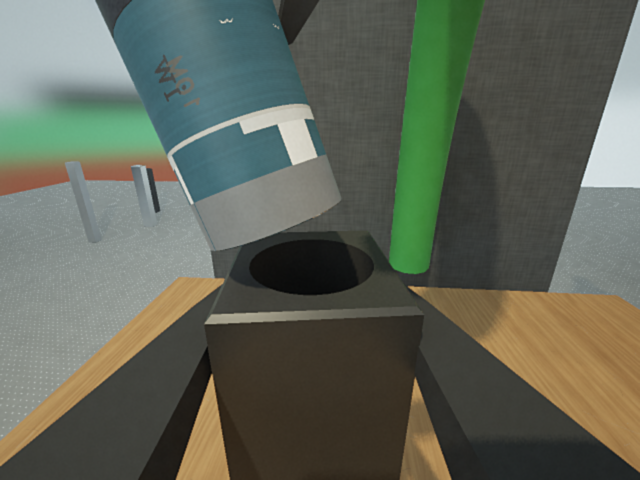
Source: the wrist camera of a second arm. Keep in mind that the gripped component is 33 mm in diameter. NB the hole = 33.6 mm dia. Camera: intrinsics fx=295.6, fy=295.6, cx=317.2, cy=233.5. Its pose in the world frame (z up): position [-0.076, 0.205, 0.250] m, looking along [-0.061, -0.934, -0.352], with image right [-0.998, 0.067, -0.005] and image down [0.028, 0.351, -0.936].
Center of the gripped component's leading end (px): [277, 222]
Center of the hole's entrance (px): [311, 261]
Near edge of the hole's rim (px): [316, 295]
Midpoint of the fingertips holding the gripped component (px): [187, 13]
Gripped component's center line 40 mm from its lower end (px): [207, 49]
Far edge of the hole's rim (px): [308, 239]
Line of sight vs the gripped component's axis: 83°
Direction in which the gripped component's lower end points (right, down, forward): [0.34, 0.92, 0.21]
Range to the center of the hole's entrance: 8.1 cm
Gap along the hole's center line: 1.29 cm
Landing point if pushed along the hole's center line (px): [280, 270]
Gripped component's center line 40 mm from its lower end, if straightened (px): [267, 27]
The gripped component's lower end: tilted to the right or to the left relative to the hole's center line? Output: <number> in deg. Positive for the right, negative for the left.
19
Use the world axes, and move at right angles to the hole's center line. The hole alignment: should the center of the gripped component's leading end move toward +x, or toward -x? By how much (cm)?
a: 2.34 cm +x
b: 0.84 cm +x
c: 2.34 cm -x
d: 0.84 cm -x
d
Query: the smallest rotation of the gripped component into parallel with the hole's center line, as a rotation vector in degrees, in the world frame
[-9, -20, 0]
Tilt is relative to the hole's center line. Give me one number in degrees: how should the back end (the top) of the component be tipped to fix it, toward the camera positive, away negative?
+9°
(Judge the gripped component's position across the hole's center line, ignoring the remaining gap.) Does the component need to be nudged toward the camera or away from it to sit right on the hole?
Away from it
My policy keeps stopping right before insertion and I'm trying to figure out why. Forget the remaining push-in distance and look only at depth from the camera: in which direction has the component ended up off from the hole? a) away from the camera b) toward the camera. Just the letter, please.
b
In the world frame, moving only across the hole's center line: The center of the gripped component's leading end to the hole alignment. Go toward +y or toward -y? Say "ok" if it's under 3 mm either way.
-y
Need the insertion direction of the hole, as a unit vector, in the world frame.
[0.00, 0.00, -1.00]
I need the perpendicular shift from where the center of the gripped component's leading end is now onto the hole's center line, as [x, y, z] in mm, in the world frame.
[-8.4, -4.5, 0.0]
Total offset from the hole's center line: 0.95 cm
